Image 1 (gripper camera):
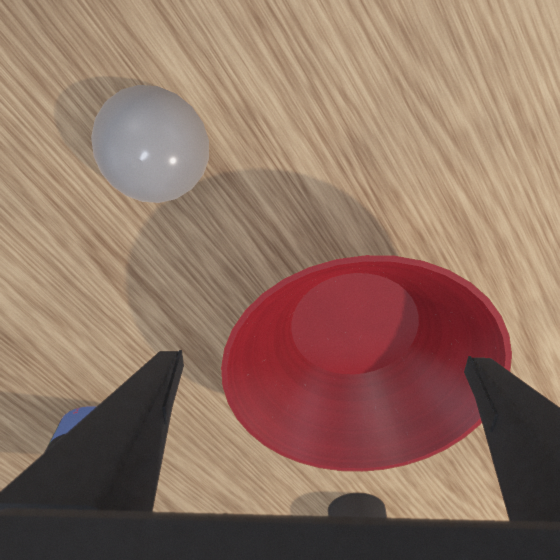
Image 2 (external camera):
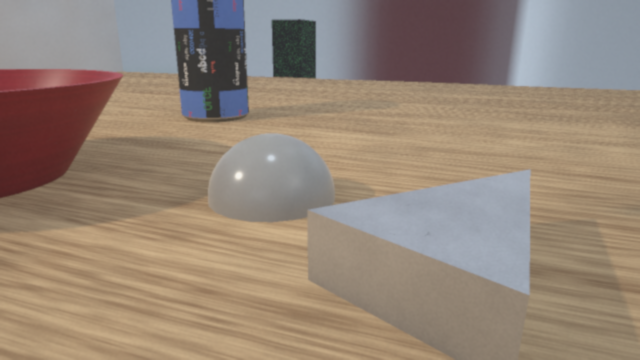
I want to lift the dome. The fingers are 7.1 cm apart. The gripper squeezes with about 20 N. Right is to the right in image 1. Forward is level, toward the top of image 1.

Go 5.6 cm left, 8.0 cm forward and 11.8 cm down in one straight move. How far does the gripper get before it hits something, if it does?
All the way
